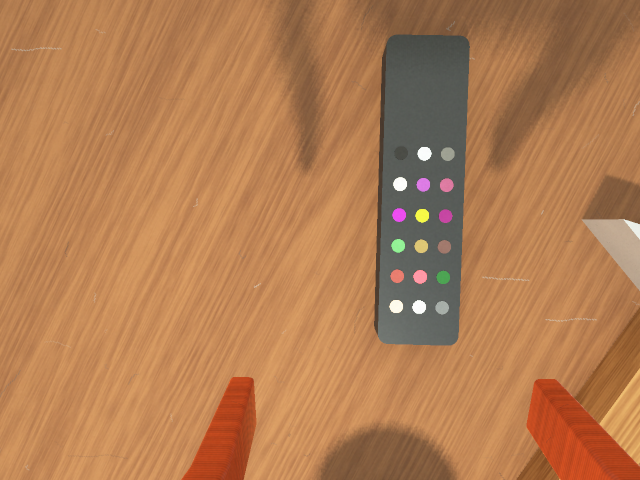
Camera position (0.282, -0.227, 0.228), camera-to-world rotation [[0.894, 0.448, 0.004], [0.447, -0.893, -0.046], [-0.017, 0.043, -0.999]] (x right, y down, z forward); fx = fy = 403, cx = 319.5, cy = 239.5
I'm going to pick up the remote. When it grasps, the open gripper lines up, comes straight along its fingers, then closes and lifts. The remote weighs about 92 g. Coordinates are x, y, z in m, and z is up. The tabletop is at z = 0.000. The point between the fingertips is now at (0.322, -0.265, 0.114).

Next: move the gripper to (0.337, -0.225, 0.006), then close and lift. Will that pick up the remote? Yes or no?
Yes
